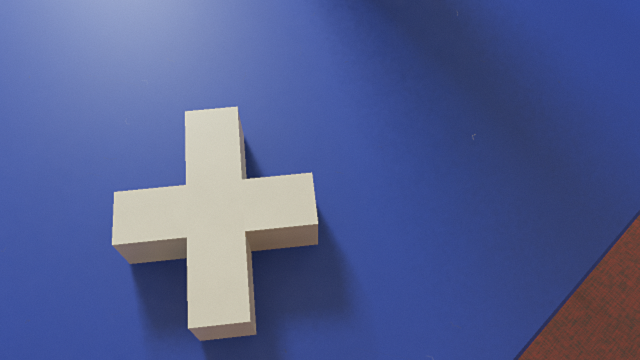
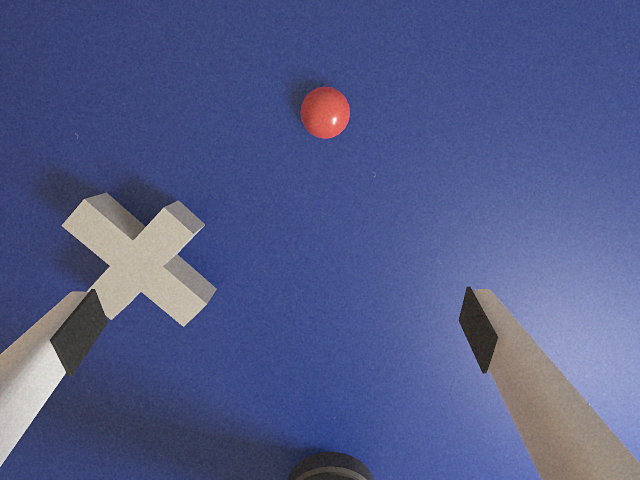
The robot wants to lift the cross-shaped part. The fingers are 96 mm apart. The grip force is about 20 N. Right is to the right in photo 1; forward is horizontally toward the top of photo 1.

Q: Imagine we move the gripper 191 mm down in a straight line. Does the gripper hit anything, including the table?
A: No.
